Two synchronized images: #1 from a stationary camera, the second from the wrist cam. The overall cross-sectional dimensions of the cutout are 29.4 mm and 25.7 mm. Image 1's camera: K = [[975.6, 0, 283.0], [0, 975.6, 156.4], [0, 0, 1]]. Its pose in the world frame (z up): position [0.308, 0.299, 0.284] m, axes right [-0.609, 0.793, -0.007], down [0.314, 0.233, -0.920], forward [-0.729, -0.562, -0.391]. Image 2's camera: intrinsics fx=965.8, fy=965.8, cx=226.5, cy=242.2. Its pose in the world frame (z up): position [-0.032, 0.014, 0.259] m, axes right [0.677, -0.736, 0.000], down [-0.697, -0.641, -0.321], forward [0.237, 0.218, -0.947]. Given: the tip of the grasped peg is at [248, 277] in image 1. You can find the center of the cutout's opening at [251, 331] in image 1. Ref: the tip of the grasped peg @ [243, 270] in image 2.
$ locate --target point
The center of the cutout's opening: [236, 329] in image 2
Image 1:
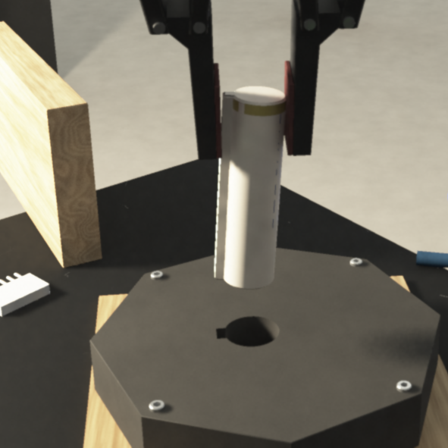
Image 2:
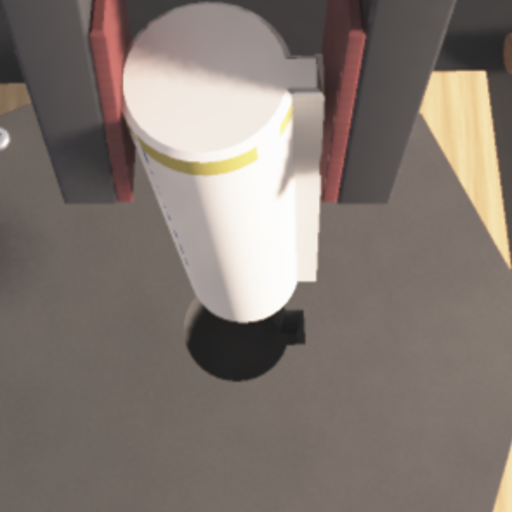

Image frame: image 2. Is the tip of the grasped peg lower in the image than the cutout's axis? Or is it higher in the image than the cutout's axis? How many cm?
higher, 0.51 cm
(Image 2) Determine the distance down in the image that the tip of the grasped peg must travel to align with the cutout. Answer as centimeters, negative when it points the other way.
0.51
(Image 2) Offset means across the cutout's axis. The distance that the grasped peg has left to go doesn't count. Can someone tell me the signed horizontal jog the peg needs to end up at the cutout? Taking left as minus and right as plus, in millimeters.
-1.3 mm
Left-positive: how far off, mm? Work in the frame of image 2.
-1.3 mm
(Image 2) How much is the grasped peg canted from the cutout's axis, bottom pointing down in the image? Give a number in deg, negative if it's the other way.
0
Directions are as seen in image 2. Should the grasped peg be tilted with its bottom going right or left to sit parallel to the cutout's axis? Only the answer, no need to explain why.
left
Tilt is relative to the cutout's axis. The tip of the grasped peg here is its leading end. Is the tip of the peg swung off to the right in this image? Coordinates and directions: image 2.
Yes.
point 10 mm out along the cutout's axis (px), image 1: [251, 312]
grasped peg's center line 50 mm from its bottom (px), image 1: [254, 175]
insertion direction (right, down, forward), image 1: [0.01, 0.92, 0.39]
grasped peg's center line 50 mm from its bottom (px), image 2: [226, 183]
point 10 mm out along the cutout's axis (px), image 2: [237, 318]
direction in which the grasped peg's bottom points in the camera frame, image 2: [0.07, 0.31, 0.95]
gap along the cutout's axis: 3.17 cm
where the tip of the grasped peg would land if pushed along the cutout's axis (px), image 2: [241, 308]
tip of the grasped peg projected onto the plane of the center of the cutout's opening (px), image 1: [249, 337]
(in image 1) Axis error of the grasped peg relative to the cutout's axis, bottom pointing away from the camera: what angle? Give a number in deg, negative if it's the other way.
-1
